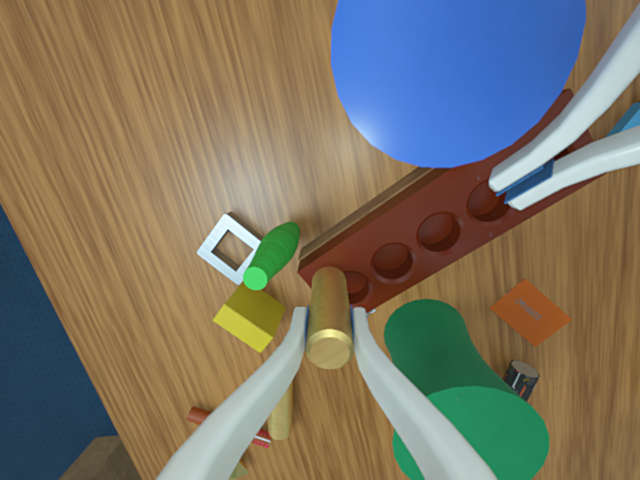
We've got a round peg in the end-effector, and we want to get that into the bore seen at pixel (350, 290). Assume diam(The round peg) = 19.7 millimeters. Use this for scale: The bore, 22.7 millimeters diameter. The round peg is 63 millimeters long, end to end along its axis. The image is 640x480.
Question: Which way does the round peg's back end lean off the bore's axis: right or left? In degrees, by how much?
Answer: 1° right

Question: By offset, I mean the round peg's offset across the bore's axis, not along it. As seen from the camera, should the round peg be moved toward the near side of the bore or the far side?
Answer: far

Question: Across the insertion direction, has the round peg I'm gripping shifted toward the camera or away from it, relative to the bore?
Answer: It has shifted toward the camera.
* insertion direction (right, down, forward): [0.04, -0.37, 0.93]
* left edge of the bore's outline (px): [331, 290]
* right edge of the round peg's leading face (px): [342, 279]
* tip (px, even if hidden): [329, 280]

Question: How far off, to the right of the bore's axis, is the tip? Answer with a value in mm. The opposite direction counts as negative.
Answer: -12.4

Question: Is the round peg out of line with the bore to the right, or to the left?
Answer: left
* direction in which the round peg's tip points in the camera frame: [0.03, -0.35, 0.94]
